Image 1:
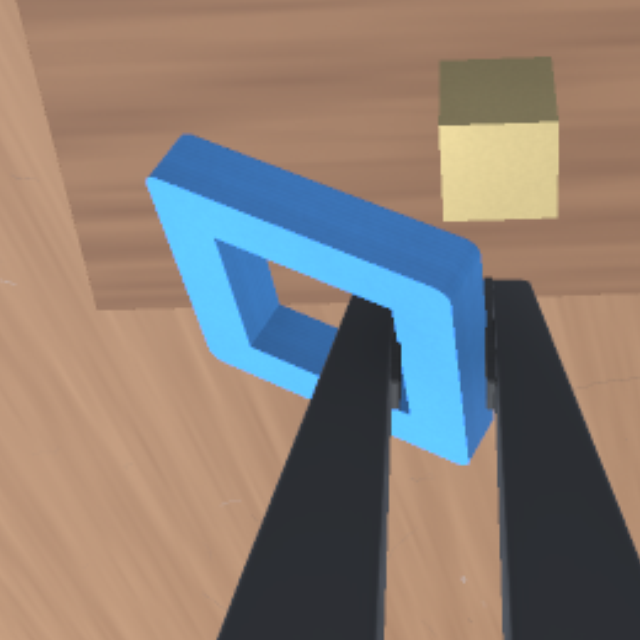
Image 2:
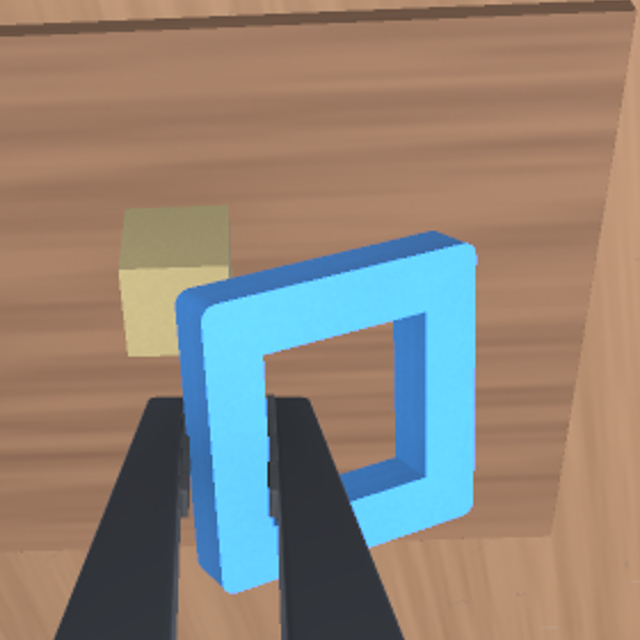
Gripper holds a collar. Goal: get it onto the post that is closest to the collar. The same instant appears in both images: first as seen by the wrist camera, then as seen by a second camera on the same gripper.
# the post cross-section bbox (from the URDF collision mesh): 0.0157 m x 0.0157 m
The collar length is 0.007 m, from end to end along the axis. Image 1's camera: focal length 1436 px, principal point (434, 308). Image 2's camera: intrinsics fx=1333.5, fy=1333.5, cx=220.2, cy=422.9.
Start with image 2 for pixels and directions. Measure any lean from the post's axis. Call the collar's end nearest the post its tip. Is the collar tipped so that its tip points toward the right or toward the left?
Its tip points toward the left.
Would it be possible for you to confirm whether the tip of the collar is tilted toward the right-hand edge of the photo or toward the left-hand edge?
It is tilted toward the left-hand edge.
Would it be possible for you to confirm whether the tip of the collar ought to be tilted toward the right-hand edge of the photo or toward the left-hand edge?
It ought to be tilted toward the right-hand edge.
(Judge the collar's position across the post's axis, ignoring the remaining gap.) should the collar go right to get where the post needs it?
no
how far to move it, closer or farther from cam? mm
farther, 0.9 mm
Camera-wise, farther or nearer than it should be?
Nearer
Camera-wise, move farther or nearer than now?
Farther
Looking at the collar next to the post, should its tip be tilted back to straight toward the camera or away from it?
Its tip should be tilted back toward the camera.
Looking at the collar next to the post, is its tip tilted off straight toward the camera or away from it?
Its tip is tilted off away from the camera.
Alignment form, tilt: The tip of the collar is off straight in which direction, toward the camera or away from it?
The tip is off straight by 16.9° away from the camera.
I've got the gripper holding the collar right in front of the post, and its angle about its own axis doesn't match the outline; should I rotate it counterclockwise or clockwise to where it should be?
Rotate it 2.3° counterclockwise.
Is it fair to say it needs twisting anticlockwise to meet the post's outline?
Yes
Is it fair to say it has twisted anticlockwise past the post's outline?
No
